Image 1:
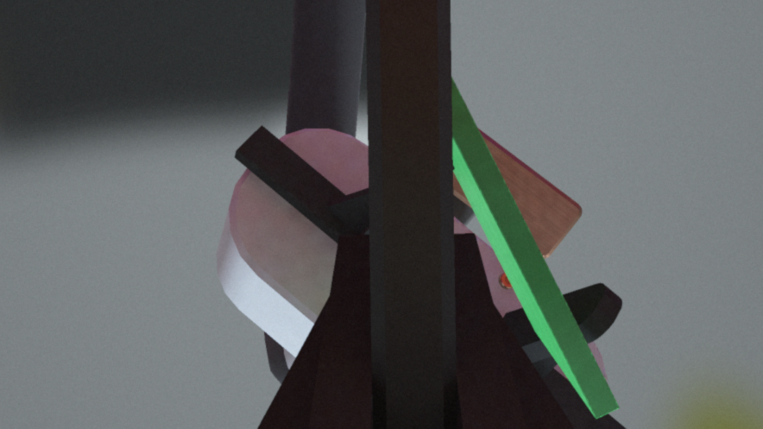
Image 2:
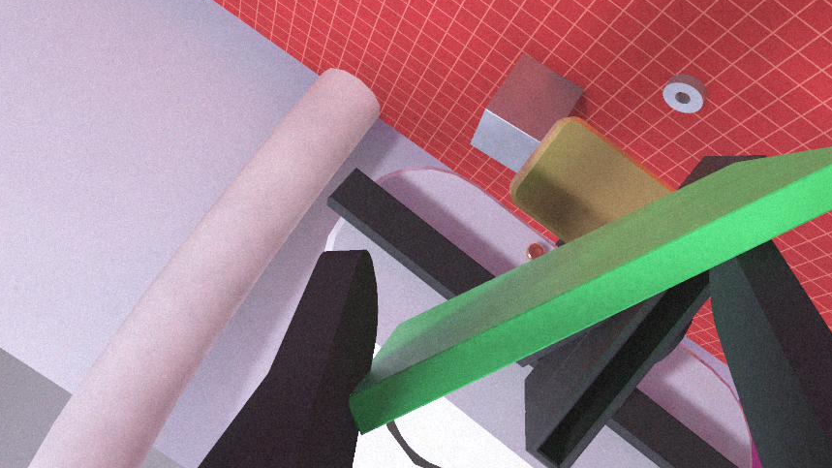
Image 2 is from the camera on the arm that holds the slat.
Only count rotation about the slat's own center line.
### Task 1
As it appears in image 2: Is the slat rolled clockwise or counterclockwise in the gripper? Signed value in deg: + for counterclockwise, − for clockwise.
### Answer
23
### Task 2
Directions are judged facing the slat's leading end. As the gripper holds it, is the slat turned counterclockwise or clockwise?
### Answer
Clockwise
